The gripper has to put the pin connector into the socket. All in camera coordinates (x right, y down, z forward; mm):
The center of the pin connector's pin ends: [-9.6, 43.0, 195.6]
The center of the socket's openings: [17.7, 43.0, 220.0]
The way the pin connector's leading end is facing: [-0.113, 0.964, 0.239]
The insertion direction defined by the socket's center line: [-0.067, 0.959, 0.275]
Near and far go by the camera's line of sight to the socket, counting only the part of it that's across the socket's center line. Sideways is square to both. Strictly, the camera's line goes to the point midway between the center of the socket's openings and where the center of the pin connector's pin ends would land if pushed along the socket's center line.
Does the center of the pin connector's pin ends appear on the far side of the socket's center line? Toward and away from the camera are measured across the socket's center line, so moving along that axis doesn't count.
no
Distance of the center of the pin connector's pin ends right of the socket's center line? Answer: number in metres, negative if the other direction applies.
-0.0263
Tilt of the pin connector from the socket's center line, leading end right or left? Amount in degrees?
left, 3 degrees
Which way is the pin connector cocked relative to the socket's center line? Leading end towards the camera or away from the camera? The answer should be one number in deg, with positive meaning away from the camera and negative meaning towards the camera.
-2
